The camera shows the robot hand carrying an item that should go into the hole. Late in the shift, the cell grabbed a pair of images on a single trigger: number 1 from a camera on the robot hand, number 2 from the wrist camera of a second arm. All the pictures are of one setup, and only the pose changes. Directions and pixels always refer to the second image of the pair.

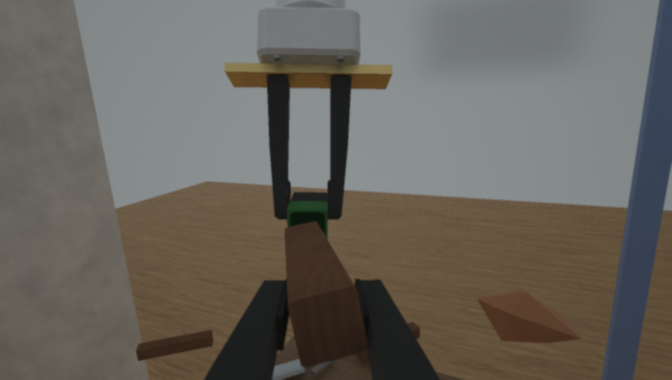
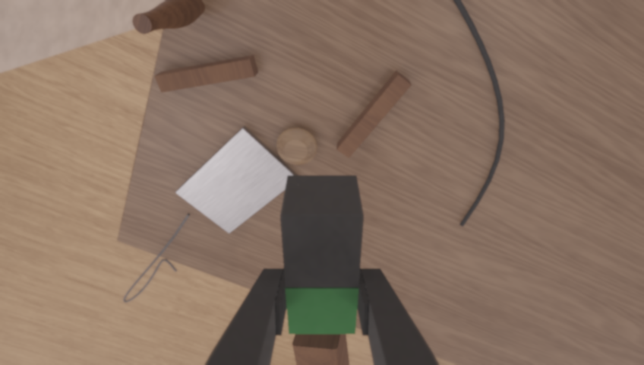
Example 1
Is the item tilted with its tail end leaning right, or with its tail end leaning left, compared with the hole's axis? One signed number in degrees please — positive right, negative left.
+6.5

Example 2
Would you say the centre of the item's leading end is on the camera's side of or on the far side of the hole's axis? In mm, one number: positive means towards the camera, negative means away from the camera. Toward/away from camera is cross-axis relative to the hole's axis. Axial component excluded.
-1.6

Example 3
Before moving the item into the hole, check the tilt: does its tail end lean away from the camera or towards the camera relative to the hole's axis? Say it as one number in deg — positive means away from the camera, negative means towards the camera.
-6.7

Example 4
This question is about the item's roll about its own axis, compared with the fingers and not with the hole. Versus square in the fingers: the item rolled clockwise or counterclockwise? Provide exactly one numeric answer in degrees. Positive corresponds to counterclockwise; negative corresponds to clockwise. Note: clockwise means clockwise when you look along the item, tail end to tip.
+11.6

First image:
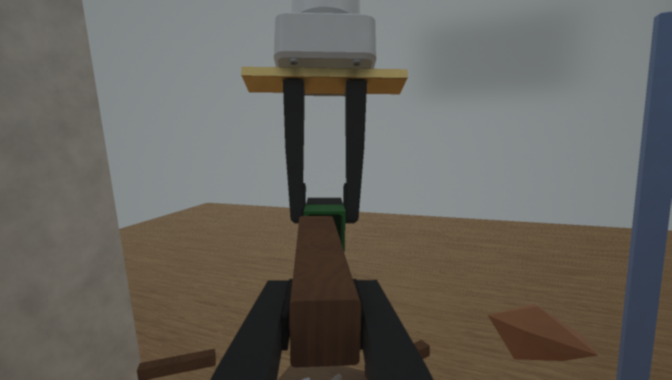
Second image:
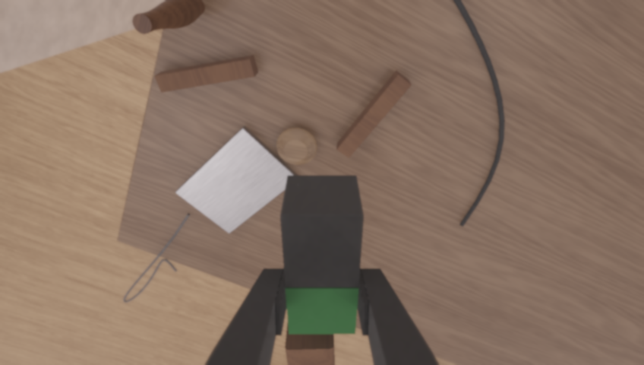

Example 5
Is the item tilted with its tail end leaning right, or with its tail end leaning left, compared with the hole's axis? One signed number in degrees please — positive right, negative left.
+2.4

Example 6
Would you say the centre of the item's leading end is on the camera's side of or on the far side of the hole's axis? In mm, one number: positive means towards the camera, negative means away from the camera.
+1.6

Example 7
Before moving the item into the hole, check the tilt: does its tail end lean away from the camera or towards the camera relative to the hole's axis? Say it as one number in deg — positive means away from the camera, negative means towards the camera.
0.0

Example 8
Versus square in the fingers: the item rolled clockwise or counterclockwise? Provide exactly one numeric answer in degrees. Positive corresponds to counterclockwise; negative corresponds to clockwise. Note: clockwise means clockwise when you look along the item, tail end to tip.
0.0

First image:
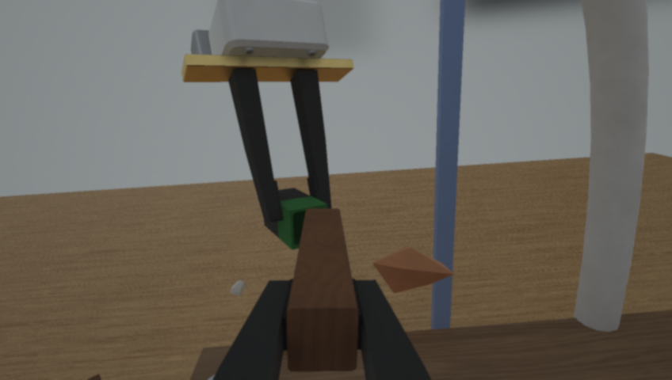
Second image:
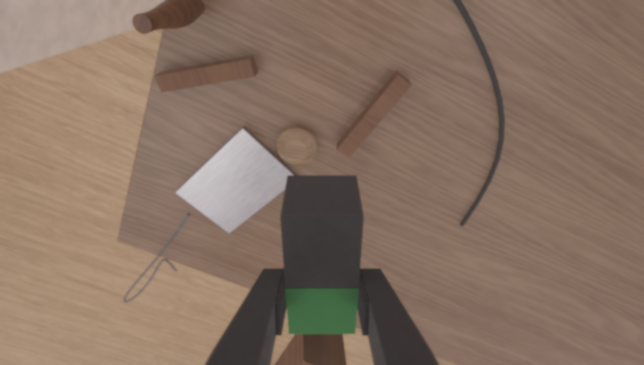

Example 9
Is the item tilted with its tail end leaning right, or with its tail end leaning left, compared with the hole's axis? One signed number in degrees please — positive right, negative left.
-26.8

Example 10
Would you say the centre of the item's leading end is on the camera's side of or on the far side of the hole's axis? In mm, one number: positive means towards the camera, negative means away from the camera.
+4.8

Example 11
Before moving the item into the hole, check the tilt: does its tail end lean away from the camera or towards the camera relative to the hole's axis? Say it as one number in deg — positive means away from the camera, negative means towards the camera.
-3.0

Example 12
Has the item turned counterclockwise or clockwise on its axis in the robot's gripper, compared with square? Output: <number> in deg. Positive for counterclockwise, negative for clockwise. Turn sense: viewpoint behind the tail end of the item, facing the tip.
0.0

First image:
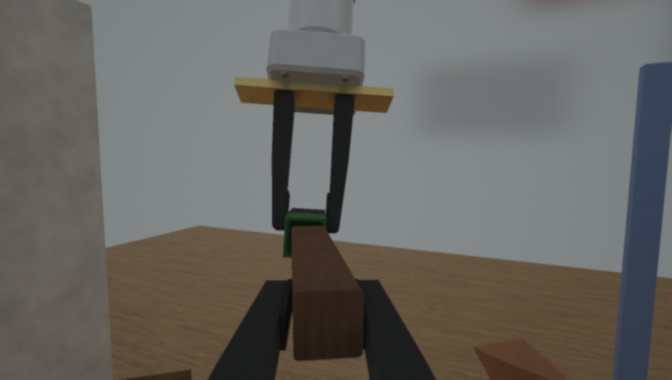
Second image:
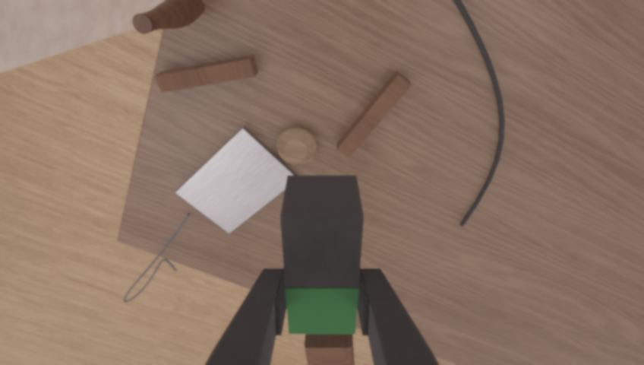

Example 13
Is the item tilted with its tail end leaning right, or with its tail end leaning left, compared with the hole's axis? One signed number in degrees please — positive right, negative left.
+4.7

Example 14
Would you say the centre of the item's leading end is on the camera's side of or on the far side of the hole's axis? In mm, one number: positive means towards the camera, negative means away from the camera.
-0.2

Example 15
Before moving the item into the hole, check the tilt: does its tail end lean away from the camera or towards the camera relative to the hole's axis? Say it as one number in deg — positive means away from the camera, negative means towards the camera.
+0.2

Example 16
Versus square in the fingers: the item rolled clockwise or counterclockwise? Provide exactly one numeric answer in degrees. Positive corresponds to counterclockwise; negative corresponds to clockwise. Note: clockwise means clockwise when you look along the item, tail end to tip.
0.0

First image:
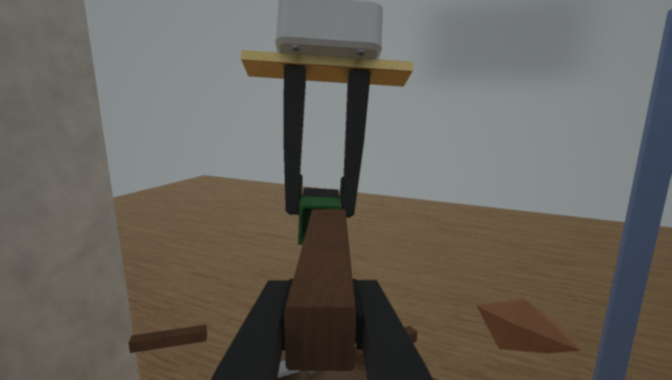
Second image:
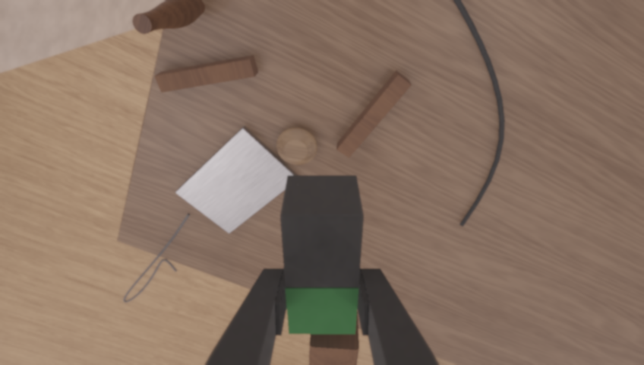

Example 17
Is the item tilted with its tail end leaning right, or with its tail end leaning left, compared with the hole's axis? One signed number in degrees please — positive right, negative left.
-2.0

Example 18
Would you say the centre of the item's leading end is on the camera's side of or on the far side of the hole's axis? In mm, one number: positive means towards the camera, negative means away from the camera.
+2.3

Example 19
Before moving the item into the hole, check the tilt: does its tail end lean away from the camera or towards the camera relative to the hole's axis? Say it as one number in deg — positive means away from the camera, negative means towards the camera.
-0.4

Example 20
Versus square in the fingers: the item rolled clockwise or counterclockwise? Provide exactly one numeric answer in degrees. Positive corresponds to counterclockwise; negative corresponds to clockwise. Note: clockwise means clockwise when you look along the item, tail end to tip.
0.0

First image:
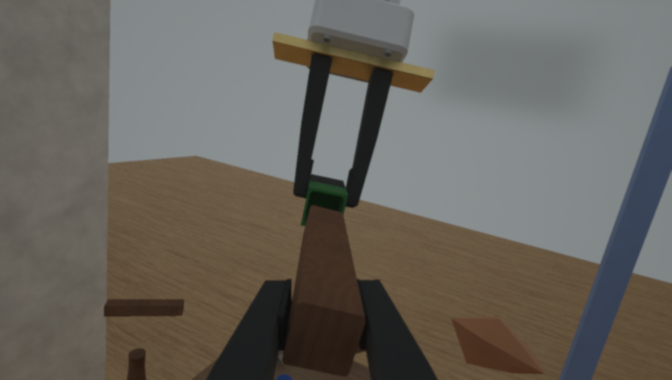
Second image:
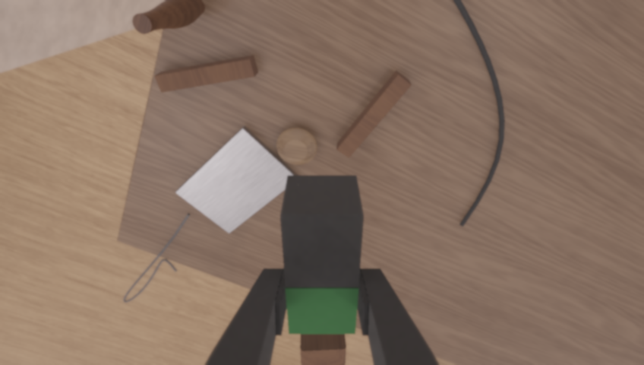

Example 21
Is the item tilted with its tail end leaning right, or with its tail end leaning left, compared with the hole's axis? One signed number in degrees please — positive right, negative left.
+0.1

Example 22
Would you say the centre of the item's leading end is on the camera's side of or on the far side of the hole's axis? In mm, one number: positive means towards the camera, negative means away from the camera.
-3.1

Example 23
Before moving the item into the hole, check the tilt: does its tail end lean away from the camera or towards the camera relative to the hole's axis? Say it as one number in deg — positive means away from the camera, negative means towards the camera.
0.0

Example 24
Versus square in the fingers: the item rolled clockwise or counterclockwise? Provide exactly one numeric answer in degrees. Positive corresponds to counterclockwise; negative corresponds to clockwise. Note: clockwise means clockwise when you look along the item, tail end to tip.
-14.6
